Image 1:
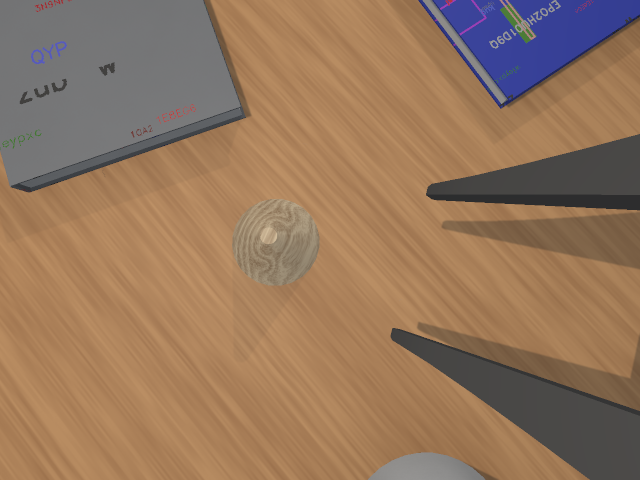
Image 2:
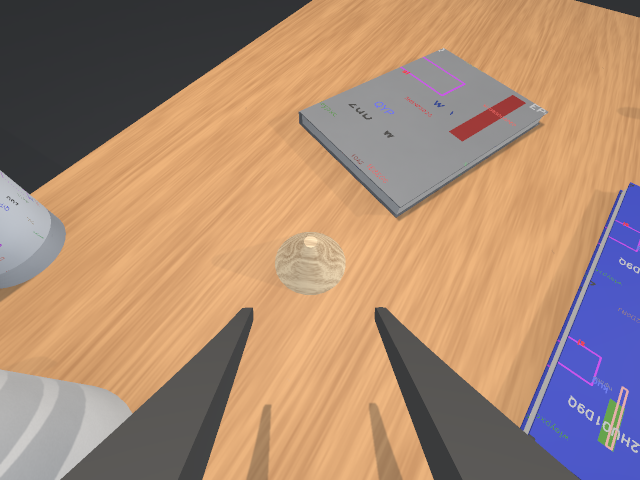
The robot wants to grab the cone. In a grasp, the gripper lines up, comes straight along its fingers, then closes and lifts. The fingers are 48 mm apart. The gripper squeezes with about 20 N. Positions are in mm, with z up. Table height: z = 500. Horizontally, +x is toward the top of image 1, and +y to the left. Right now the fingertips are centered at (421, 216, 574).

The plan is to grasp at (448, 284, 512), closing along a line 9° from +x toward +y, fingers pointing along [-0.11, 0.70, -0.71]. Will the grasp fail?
Yes
